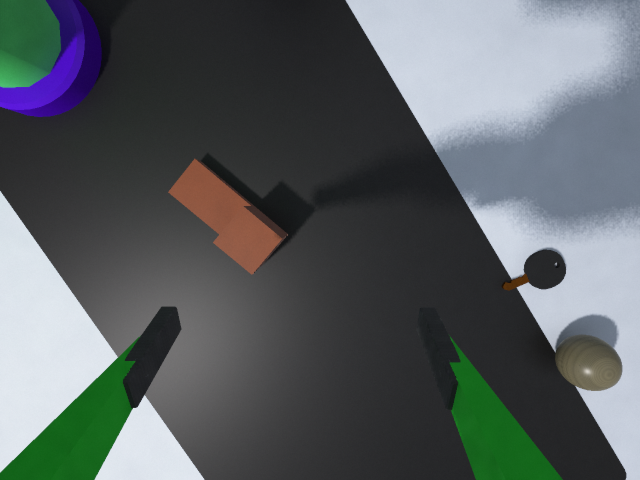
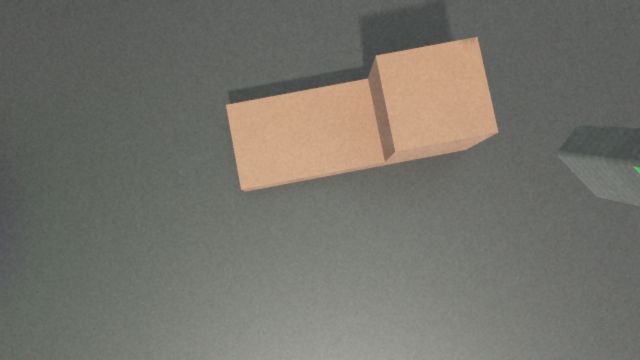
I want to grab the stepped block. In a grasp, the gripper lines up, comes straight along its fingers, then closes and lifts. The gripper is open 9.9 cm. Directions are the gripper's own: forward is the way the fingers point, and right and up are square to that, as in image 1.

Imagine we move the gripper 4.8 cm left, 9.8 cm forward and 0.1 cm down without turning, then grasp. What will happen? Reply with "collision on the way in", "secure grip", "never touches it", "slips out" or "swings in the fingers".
secure grip

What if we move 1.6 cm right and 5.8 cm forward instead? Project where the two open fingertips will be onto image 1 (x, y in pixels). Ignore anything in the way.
(246, 254) and (421, 254)

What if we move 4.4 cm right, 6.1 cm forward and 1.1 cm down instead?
(296, 267) and (465, 268)
